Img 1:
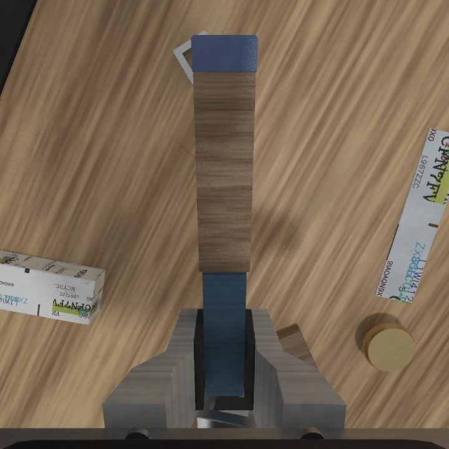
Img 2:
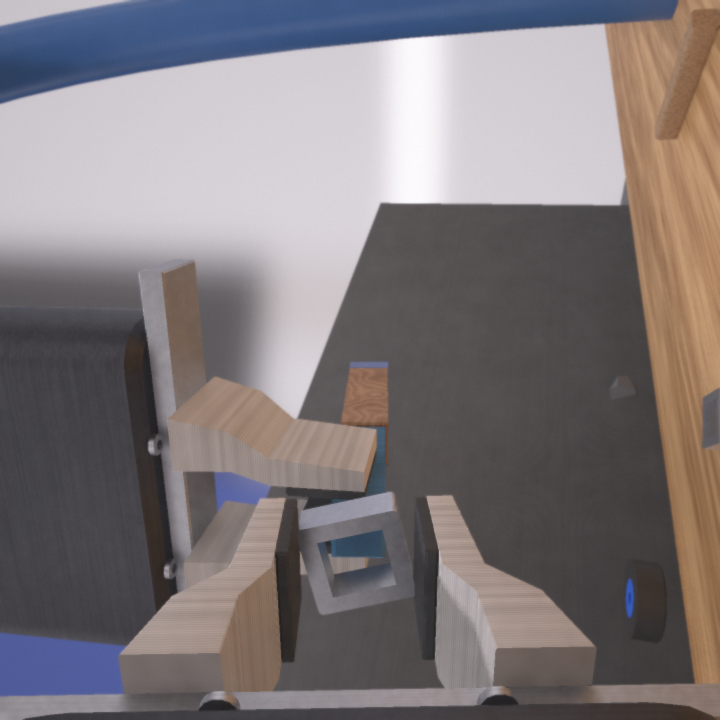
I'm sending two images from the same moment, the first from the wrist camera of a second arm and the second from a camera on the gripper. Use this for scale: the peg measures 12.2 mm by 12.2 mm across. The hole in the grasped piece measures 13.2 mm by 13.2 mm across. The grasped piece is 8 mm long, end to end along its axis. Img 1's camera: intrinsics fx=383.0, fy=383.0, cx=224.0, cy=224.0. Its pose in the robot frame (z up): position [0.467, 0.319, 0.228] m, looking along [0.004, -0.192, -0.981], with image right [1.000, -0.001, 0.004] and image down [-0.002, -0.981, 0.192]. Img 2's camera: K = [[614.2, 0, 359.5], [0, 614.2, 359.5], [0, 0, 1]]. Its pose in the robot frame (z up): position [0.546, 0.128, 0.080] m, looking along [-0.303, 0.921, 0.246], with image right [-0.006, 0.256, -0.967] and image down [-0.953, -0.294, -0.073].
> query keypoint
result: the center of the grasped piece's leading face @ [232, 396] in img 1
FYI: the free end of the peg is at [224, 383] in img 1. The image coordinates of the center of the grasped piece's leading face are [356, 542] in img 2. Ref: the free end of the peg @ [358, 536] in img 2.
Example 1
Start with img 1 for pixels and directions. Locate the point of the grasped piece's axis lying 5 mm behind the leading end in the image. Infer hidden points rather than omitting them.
[232, 406]
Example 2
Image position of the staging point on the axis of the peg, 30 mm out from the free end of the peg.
[224, 444]
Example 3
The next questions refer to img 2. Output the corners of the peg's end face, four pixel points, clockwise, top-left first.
[334, 516], [381, 516], [381, 556], [335, 556]
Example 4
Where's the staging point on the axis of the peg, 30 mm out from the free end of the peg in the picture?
[350, 635]
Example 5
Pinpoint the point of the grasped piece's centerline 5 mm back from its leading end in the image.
[357, 556]
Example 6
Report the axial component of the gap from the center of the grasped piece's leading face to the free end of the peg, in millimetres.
5.9
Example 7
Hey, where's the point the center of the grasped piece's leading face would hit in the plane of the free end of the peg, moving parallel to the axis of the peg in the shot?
[358, 526]
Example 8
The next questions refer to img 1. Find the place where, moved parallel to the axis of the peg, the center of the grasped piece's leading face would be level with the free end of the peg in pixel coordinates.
[232, 383]
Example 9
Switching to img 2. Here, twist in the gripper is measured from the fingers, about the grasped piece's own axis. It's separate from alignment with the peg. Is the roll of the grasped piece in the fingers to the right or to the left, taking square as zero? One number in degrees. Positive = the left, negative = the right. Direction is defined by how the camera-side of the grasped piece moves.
12
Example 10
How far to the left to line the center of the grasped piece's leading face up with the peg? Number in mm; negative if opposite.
-0.2
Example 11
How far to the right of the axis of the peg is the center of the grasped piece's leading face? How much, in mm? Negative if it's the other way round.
-0.2
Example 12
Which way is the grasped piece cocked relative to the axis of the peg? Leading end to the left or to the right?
Left
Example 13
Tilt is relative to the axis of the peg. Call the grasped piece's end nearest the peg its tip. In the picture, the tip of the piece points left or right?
left
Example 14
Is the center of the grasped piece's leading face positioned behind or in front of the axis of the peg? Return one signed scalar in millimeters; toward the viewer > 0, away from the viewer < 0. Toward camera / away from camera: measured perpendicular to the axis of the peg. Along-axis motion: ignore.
2.6
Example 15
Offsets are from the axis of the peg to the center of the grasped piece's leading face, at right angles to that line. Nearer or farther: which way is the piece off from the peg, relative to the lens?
Nearer
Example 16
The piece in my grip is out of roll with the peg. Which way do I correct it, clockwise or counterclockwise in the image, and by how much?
Clockwise, by 12°.
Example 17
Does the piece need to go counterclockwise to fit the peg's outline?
No
